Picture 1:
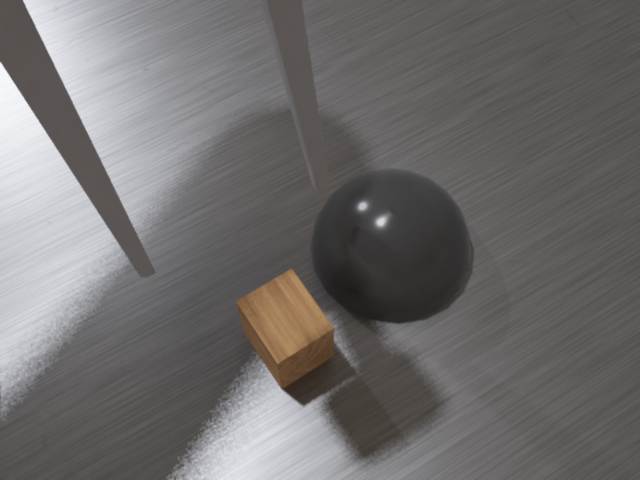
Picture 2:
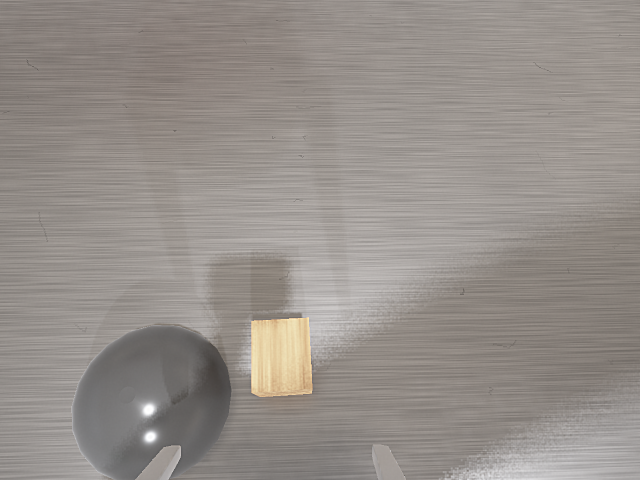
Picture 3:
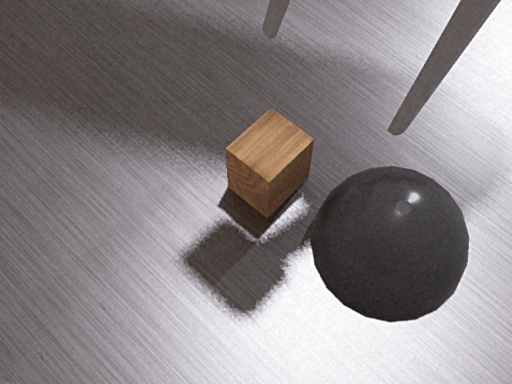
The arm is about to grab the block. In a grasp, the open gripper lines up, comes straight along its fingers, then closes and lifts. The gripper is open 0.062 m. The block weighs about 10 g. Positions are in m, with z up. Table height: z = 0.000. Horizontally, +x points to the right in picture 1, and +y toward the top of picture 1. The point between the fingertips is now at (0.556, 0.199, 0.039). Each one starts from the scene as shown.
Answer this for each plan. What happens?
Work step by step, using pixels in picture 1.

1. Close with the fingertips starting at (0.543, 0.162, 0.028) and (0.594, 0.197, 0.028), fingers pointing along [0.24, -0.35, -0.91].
Open fingertips: (194, 343) and (346, 248)
Their height above the table: 0.028 m
Way in: clear.
The fingers overlap it by 0.003 m from their tips.
Width at the pads: 0.021 m
Once gripped, the pads press on it head-on.
Weight: about 10 g
Center of mass: (286, 330)
The pads can hold that.
Answer: It's held firmly, and lifts cleanly.

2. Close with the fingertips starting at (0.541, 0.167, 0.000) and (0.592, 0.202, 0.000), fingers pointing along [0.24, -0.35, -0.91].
Open fingertips: (201, 355) and (339, 269)
Their height above the table: 0.000 m
Way in: a finger hits the dome at (334, 221).
Answer: A finger hits the dome on the way in.

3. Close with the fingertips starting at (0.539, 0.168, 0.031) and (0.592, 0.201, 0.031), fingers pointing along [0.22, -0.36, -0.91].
Open fingertips: (182, 322) and (340, 236)
Their height above the table: 0.031 m
Way in: clear.
Between the pads: nothing. They close 0.002 m short of it.
Answer: The fingers miss it, and close on air.

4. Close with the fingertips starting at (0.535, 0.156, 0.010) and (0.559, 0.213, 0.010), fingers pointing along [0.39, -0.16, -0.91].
Open fingertips: (178, 376) and (253, 232)
Their height above the table: 0.010 m
Way in: clear.
Between the pads: nothing. They close 0.010 m to the side of it.
Answer: The fingers miss it, and close on air.

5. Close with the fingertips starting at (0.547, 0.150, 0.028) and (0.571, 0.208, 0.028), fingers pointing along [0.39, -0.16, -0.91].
Open fingertips: (204, 377) and (281, 223)
Their height above the table: 0.028 m
Way in: clear.
The fingers overlap it by 0.002 m from their tips.
They only catch its edge, so the first finger pushes it aside.
Answer: A finger catches its edge, and pushes it aside.
